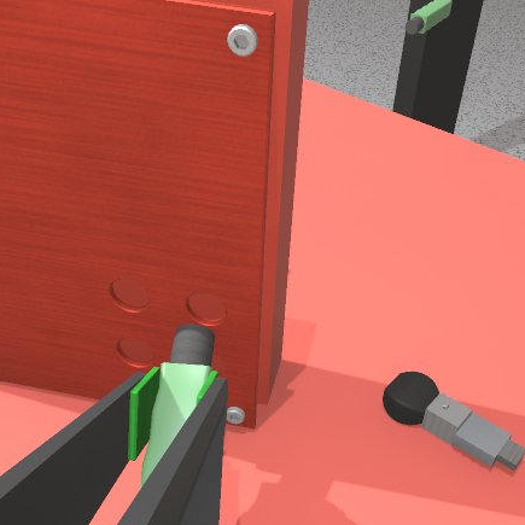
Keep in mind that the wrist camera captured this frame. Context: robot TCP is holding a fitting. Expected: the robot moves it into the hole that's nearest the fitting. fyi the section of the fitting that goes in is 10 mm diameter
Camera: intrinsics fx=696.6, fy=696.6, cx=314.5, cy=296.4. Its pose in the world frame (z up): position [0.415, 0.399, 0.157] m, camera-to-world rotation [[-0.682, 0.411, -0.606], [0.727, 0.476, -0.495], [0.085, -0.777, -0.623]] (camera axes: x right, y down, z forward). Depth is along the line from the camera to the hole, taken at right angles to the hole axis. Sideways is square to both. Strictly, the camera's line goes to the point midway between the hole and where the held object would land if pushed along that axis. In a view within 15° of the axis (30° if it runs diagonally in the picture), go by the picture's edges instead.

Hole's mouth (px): x=205, y=309
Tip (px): x=195, y=333
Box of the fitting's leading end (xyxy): [176, 324, 214, 342]
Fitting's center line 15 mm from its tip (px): x=186, y=388
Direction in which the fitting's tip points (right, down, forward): [0.06, -0.85, 0.52]
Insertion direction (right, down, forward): [0.17, -0.61, 0.78]
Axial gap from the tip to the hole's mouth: 3.6 mm
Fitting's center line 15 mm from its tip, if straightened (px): x=176, y=374
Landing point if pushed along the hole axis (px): x=199, y=324
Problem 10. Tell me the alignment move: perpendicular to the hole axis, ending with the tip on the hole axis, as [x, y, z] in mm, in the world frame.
[-0.9, 1.3, 5.3]
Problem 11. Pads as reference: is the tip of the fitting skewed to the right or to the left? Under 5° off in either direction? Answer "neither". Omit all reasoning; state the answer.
neither
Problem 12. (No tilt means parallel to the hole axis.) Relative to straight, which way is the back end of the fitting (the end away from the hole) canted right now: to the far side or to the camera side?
Far side
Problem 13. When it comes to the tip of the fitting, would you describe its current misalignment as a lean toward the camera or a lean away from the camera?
Toward
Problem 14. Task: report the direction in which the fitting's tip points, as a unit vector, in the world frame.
[-0.70, -0.62, 0.34]
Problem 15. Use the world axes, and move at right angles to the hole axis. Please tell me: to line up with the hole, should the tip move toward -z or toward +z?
+z
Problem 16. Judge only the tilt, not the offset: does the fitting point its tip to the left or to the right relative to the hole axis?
Left
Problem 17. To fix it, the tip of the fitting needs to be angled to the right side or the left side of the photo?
It needs to be angled to the right side.
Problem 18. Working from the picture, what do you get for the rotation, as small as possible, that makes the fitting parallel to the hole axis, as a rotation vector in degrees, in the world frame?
[11, -17, -8]
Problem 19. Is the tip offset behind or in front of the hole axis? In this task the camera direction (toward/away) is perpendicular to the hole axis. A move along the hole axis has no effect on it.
Behind
